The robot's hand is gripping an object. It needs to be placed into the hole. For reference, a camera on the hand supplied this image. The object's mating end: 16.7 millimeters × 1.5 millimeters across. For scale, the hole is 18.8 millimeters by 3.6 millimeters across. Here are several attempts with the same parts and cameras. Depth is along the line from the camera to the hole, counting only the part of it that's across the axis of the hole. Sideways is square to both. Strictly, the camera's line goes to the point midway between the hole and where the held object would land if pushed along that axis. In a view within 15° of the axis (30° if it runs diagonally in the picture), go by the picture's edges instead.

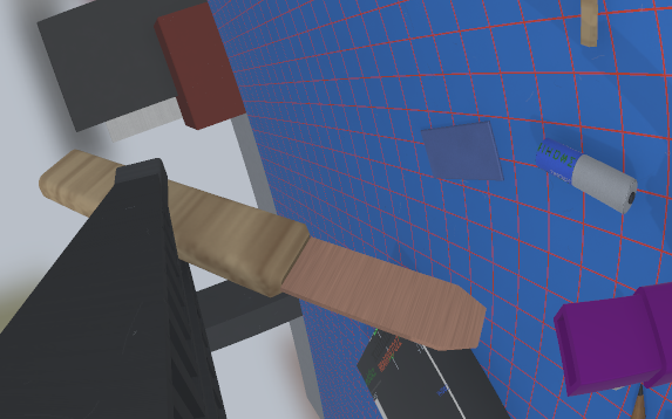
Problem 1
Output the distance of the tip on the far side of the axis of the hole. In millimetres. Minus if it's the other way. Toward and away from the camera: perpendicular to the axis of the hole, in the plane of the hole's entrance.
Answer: -11.4

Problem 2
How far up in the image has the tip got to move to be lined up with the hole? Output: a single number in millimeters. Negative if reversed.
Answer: -6.7

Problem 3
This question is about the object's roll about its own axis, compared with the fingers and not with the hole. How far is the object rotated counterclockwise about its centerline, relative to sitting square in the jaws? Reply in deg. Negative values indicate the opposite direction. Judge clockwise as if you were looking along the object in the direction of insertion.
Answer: 2

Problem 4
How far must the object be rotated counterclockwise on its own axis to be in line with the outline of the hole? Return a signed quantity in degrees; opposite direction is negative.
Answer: -2

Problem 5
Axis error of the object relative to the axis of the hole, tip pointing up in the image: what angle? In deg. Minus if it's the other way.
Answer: -19
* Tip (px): (481, 327)

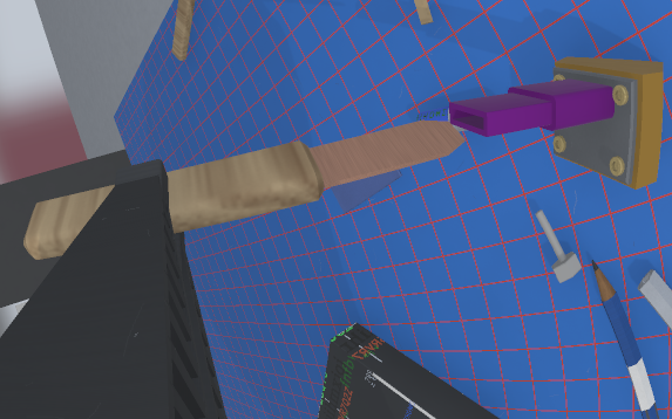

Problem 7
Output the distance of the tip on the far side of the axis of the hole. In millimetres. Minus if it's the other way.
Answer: -4.9

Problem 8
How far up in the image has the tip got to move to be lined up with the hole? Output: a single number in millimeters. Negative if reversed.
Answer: 3.1

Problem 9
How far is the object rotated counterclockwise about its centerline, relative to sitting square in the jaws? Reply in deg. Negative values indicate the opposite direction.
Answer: 0

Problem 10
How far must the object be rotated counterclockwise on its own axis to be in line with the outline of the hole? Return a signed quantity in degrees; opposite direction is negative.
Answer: 21

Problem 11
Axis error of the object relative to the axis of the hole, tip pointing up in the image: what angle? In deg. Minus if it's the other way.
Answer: 4
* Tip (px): (456, 131)

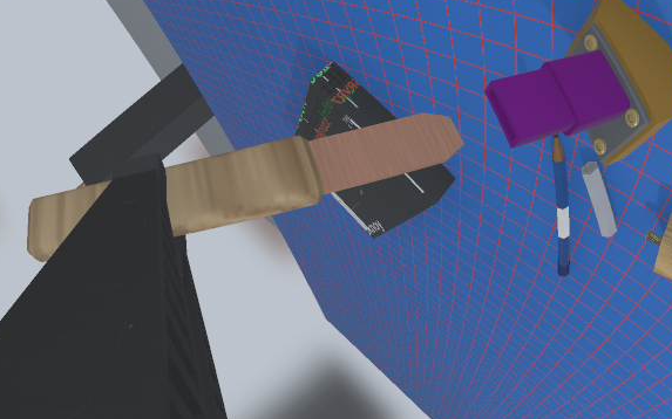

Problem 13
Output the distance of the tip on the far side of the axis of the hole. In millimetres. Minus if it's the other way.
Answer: -10.0

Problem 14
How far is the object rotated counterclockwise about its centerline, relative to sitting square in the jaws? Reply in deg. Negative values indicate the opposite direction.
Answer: -21

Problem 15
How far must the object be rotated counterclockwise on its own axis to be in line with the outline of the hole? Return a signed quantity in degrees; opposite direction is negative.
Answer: -8

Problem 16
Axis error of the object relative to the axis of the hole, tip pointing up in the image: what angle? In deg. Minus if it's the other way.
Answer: 0
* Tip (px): (456, 130)

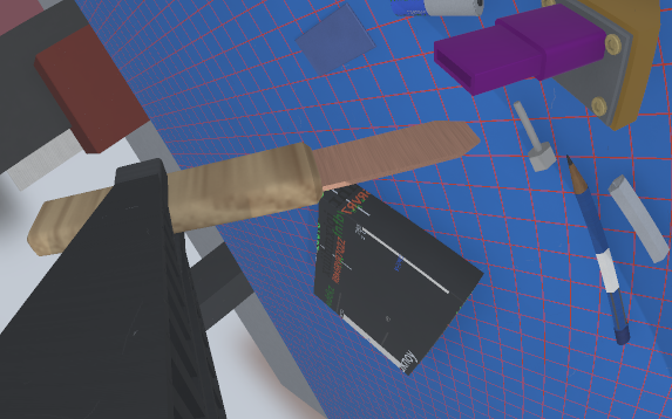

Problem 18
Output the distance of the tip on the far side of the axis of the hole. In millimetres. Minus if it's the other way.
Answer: -11.0

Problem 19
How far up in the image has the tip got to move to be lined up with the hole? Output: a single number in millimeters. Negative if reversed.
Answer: 18.7

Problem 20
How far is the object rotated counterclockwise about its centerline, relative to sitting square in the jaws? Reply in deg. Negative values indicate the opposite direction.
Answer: 3

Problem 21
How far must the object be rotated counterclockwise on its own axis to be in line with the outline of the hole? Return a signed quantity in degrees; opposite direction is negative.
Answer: -7

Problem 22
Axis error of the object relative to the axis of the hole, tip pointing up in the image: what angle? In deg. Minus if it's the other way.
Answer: -3
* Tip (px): (472, 131)
